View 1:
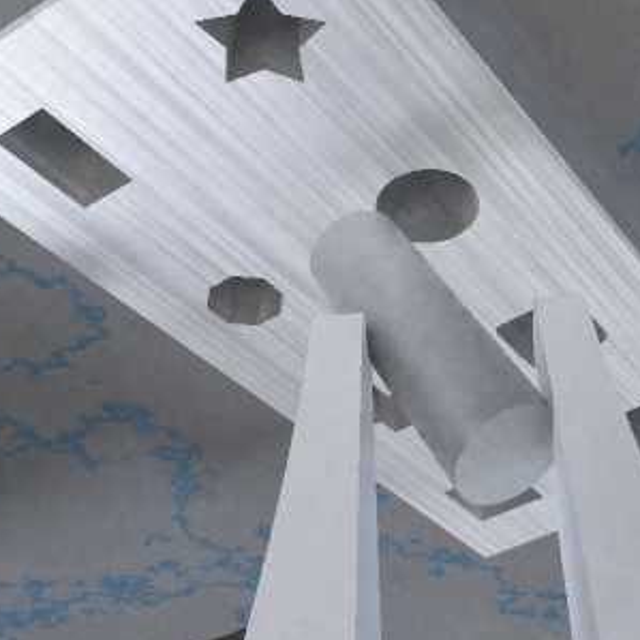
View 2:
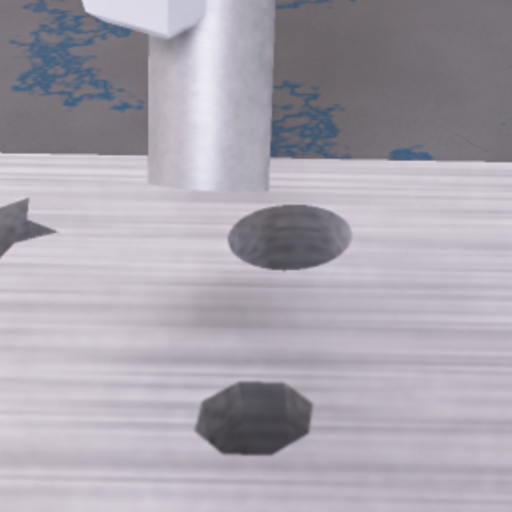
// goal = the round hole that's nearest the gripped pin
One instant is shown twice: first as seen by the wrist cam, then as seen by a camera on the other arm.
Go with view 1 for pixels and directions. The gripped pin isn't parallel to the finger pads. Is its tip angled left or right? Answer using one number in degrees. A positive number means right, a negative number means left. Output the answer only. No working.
-24
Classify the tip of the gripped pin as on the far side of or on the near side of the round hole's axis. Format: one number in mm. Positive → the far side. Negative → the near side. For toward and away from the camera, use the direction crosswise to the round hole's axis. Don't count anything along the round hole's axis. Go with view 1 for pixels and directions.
-2.5
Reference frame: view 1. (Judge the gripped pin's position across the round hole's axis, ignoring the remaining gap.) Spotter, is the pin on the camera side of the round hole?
Yes
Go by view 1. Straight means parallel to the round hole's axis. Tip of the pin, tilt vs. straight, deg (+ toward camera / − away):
-13°
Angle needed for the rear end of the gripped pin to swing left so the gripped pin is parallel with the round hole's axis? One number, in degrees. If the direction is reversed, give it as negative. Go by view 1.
+23
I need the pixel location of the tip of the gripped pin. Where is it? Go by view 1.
(356, 253)
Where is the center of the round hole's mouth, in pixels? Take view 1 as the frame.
(427, 207)
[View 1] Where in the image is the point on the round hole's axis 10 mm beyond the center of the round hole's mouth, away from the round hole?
(431, 256)
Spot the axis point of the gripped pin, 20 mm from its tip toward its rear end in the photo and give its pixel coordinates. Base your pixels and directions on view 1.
(417, 334)
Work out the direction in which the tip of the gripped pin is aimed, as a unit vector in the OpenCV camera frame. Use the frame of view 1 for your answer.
[-0.46, -0.44, 0.77]
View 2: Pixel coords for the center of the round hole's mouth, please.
(290, 236)
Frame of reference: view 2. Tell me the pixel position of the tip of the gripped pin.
(208, 186)
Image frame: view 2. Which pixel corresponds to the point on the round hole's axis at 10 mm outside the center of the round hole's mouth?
(284, 165)
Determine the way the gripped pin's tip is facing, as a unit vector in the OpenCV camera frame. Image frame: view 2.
[-0.07, 0.96, 0.27]
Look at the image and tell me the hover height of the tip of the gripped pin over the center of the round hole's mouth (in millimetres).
11.1
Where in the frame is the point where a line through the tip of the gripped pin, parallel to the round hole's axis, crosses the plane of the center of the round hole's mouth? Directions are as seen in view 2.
(219, 267)
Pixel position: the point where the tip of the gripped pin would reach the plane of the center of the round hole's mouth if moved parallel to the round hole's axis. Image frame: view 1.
(356, 198)
